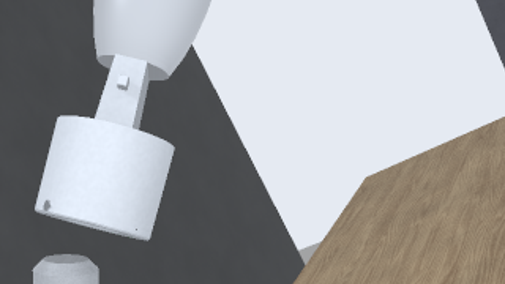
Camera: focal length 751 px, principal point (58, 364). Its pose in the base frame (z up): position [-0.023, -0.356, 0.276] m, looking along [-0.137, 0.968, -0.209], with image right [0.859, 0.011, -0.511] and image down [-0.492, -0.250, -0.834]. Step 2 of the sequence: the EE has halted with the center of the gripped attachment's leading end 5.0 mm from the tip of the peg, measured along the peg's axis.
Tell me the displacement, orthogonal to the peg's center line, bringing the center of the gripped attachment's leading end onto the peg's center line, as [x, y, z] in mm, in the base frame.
[-4.2, -3.9, 2.0]
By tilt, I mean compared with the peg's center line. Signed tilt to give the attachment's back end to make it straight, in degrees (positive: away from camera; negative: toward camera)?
-11°
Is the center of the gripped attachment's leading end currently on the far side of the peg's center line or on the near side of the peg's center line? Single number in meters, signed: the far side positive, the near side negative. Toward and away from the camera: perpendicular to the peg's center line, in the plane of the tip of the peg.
+0.004
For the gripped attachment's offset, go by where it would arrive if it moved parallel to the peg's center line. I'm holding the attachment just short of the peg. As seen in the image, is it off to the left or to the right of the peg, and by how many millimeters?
To the right, 5 mm
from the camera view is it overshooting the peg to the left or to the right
to the right
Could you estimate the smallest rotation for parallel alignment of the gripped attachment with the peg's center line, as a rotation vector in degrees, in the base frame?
[8, -15, -6]
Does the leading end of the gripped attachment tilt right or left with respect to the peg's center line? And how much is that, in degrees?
left, 15°
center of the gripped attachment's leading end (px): (91, 226)
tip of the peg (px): (65, 258)
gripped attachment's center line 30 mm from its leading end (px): (137, 52)
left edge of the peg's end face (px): (43, 258)
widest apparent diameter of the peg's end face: 45 px
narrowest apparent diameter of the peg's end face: 9 px
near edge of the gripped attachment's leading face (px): (95, 224)
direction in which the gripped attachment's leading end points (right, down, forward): [-0.25, 0.96, 0.15]
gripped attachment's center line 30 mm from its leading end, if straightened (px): (92, 41)
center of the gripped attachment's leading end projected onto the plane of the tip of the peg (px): (91, 254)
